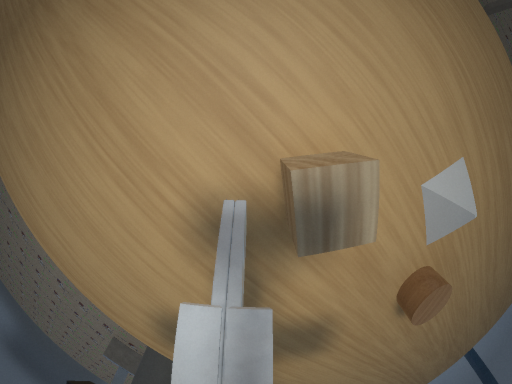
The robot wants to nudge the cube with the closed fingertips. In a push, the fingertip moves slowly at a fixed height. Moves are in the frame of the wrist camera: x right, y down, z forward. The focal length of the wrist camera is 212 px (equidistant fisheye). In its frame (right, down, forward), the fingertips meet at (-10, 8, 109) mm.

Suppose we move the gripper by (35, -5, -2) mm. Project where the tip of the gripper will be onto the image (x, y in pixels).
(303, 198)

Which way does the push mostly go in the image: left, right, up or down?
right

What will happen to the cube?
It slides along with almost no turn.

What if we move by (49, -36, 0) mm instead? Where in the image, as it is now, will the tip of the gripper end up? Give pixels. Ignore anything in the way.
(326, 140)

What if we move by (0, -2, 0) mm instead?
(236, 202)

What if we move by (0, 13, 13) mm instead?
(238, 228)

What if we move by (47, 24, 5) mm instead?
(320, 247)
